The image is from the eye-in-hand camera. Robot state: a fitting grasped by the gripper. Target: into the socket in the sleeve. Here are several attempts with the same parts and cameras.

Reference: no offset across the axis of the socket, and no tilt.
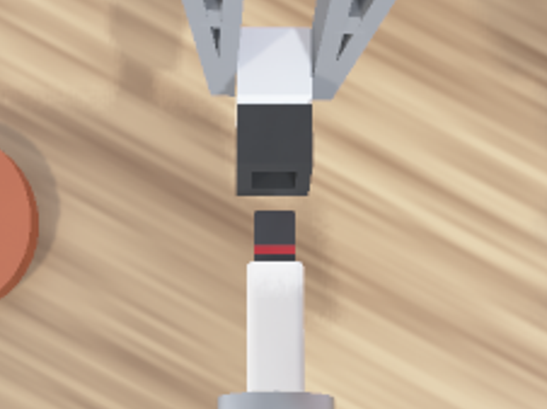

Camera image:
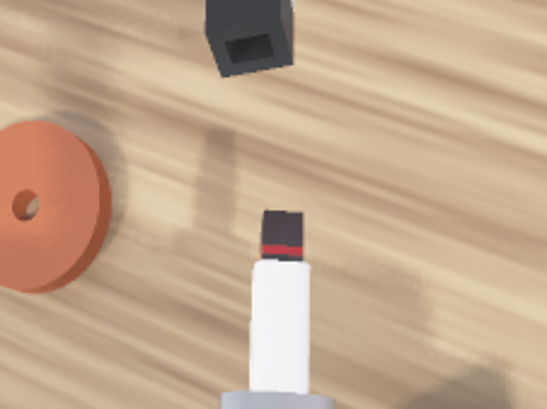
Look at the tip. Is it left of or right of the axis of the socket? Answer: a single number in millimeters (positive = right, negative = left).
5.1
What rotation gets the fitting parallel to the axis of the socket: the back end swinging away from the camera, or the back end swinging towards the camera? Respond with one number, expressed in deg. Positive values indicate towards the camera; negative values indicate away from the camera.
6
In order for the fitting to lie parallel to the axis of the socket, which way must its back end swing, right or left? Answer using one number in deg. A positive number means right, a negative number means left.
0
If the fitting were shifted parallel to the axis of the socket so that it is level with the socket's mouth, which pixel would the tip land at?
[283, 99]

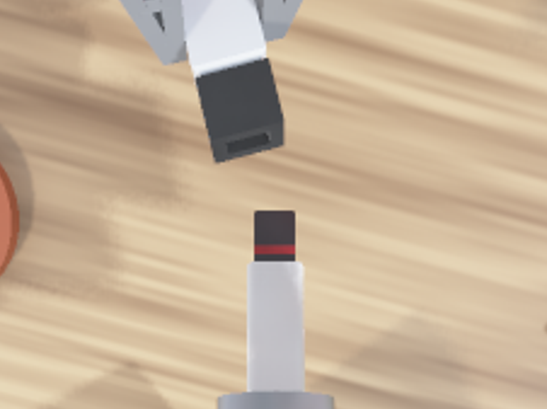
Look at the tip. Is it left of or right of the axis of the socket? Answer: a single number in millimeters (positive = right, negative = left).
1.0
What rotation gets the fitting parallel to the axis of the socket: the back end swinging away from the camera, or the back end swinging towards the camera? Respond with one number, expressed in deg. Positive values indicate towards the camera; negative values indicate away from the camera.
-13
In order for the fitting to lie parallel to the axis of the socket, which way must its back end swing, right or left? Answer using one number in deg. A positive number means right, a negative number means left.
12
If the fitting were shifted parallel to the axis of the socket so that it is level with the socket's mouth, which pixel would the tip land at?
[254, 138]

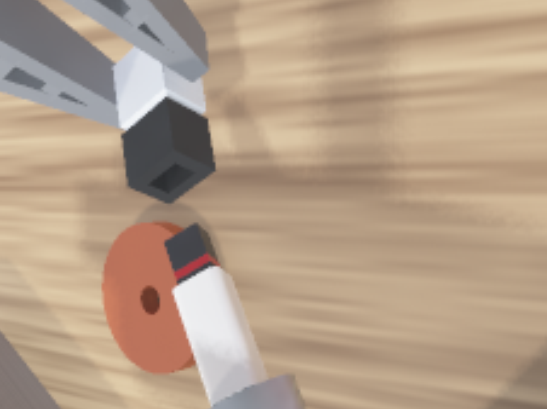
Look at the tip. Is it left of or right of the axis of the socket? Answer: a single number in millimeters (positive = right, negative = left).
0.8
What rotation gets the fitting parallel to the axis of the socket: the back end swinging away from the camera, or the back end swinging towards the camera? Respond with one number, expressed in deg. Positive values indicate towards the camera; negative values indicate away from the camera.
-3
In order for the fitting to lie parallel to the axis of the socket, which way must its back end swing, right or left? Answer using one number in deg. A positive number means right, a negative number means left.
-9
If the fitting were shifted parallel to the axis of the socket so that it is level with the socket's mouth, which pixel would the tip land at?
[175, 166]

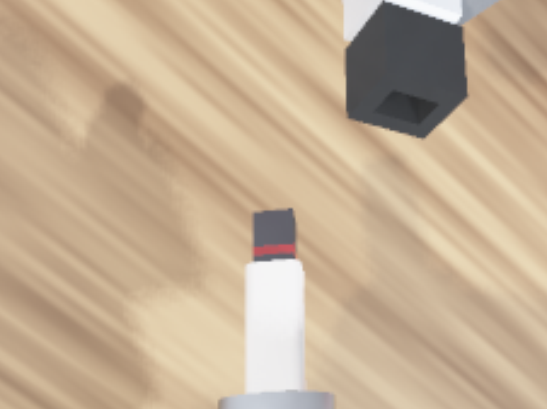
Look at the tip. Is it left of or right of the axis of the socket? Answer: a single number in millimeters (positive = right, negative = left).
-17.2
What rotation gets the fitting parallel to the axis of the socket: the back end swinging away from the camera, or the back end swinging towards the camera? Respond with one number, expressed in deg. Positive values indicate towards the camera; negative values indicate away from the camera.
1
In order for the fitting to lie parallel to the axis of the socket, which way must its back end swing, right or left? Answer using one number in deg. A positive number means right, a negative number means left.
0
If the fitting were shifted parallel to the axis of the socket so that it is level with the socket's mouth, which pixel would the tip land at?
[274, 215]

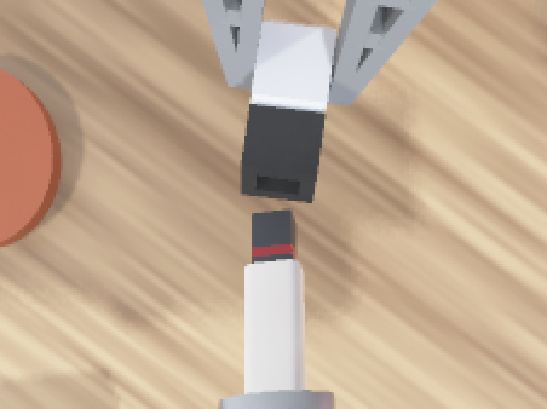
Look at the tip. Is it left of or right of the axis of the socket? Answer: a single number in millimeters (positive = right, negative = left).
0.1
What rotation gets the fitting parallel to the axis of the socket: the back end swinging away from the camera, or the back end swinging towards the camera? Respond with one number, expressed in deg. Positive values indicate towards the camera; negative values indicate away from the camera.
-6
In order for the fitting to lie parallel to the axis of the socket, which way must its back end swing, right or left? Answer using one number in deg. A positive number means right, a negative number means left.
-8
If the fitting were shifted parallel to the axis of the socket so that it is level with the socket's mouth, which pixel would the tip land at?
[278, 186]

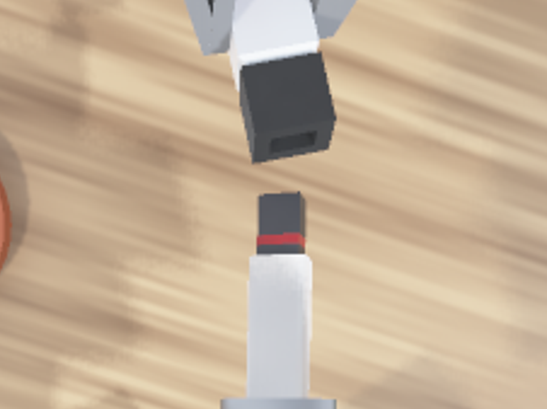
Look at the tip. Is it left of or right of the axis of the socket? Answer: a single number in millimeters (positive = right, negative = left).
-2.9
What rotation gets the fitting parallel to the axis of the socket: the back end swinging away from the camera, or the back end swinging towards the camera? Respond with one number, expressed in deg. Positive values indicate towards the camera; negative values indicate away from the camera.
4
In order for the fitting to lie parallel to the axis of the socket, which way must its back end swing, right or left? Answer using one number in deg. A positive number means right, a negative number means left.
14
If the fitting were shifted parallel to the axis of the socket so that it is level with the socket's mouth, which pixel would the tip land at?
[272, 149]

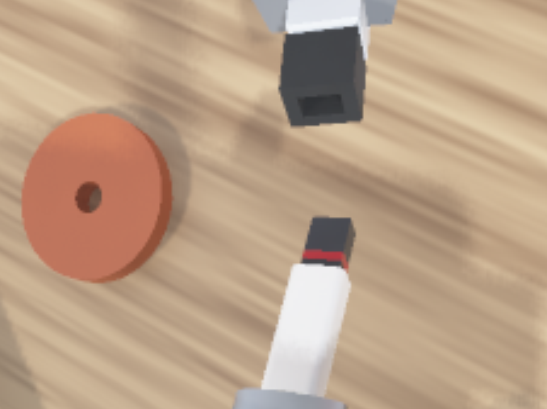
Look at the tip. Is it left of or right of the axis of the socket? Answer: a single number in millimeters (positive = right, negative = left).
3.5
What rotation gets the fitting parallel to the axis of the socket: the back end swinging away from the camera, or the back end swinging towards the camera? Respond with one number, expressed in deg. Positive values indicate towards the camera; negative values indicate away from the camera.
0
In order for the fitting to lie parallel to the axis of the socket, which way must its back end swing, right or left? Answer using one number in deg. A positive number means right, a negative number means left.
8
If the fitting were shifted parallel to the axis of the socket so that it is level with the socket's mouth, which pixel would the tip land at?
[343, 119]
